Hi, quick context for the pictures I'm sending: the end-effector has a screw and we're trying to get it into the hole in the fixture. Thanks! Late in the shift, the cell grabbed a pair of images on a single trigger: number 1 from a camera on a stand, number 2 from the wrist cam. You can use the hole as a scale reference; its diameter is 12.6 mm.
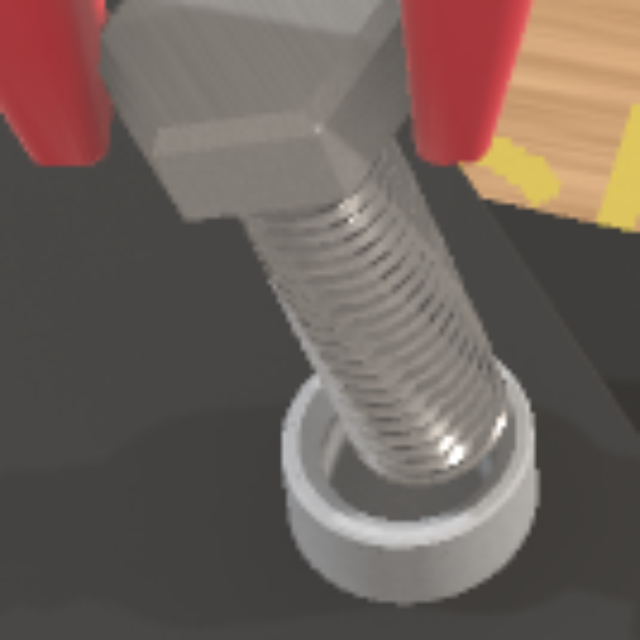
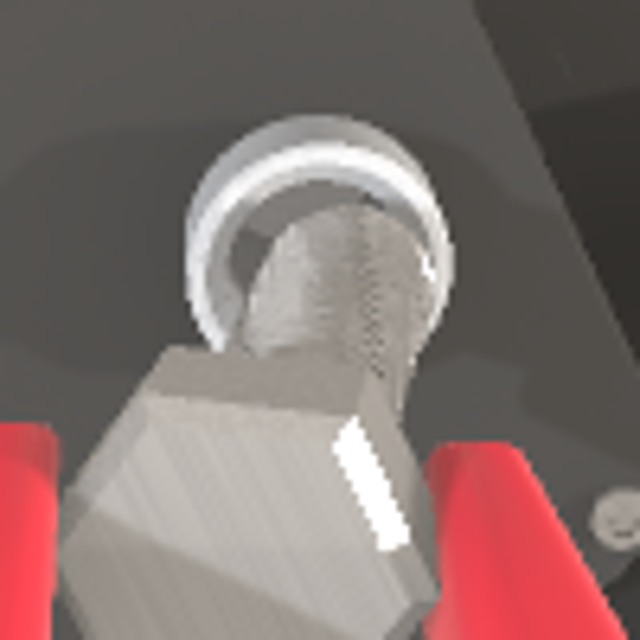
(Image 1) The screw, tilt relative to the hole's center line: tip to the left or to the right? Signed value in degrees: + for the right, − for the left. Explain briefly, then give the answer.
Tip at (432, 418)
30 mm back along its center line: (320, 185)
If it were straight, that would be at (412, 173)
The difference has a component of 91.8 px to the left
At about 14.96 px/mm, that's 91.8 / 14.96 = 6.1 mm
Its rear end leans asin(6.1 / 30) = 12° that way, so its tip points to the right
Final answer: 12
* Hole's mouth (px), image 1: (407, 435)
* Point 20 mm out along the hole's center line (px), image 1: (393, 277)
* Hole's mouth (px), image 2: (319, 274)
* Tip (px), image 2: (349, 285)
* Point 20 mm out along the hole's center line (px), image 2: (342, 372)
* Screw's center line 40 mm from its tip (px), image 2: (257, 511)
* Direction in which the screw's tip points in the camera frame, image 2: [0.29, -0.43, 0.85]
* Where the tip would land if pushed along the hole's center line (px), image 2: (346, 275)
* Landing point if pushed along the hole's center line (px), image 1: (433, 435)
